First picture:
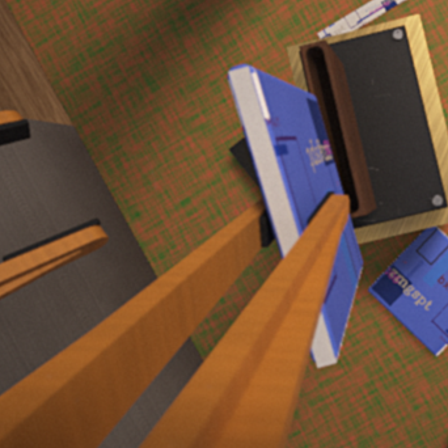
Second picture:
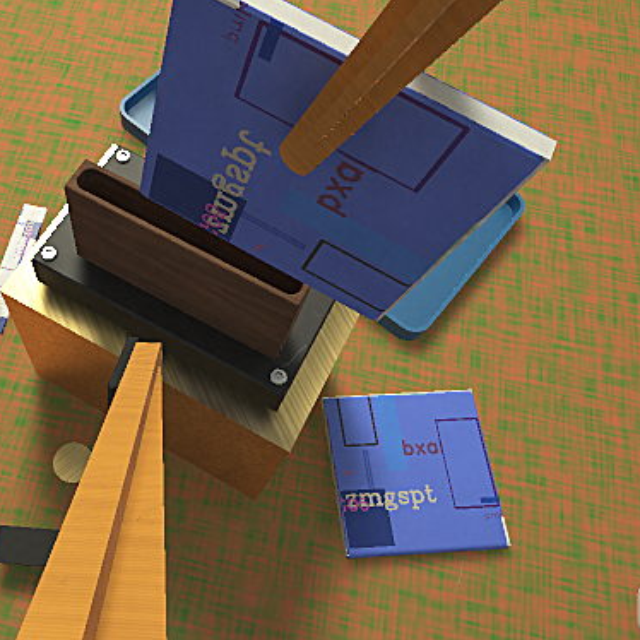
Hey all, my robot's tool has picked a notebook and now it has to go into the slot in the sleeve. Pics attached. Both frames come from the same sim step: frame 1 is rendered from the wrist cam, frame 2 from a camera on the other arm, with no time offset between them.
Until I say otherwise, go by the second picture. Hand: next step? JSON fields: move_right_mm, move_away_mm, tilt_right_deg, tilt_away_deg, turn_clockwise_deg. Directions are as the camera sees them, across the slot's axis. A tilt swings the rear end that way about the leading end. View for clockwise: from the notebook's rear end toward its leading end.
{"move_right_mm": -23.5, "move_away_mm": 11.5, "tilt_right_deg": -7, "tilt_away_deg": 1, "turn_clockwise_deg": 2}
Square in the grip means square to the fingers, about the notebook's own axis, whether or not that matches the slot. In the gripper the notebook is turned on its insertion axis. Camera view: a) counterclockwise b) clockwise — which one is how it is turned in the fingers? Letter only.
a
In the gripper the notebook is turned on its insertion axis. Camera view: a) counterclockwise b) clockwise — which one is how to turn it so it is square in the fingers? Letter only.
b
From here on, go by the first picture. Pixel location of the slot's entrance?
(332, 129)
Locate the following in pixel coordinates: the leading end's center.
(332, 183)
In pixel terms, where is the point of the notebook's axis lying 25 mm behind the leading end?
(322, 190)
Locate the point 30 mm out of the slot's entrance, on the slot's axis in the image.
(316, 121)
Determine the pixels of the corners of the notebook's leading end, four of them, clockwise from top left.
(301, 99), (314, 95), (362, 264), (350, 268)
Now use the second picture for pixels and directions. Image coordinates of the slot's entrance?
(187, 228)
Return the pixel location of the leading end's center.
(259, 248)
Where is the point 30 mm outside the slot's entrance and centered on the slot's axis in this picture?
(191, 174)
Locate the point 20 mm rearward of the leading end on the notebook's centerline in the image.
(277, 214)
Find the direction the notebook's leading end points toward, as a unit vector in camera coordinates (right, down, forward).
[-0.15, 0.40, 0.90]
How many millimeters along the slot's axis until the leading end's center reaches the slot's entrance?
14 mm
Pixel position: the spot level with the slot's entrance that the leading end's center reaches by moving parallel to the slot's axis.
(253, 270)
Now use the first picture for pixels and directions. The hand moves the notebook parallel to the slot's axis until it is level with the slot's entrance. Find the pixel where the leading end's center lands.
(338, 183)
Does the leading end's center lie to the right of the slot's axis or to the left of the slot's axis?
right
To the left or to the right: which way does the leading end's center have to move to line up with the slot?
left
